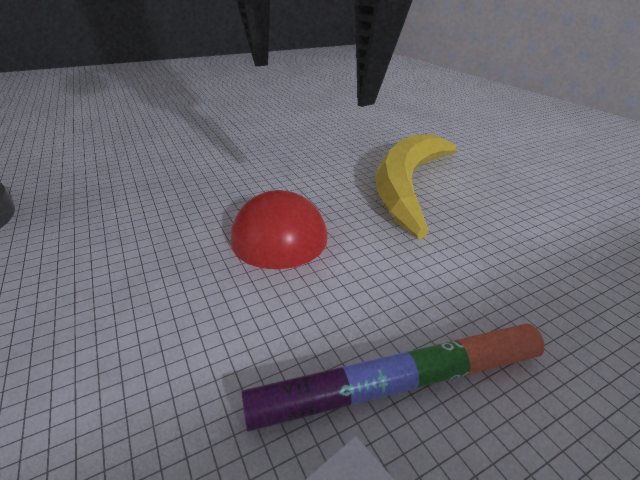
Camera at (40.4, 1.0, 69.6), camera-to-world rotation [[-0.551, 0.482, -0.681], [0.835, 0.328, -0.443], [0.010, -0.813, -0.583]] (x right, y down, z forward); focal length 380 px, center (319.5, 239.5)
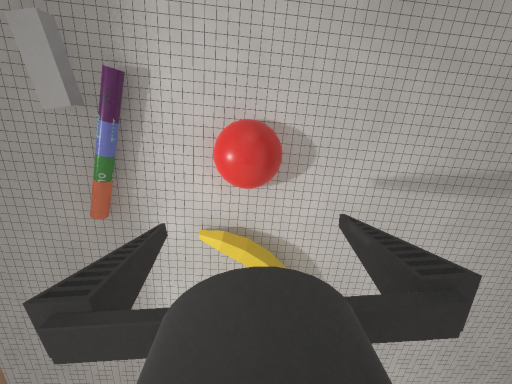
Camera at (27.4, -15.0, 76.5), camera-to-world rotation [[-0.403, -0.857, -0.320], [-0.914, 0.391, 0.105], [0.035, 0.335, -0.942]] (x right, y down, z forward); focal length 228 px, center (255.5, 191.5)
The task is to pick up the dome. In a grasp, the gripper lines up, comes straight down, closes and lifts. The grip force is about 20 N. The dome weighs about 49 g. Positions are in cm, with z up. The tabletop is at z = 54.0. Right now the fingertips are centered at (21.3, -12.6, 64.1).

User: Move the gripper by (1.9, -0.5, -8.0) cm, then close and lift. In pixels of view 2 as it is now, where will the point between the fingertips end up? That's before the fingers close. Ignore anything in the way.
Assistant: (247, 164)

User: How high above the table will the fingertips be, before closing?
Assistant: 2.1 cm

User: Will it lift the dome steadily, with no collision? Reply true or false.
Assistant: false
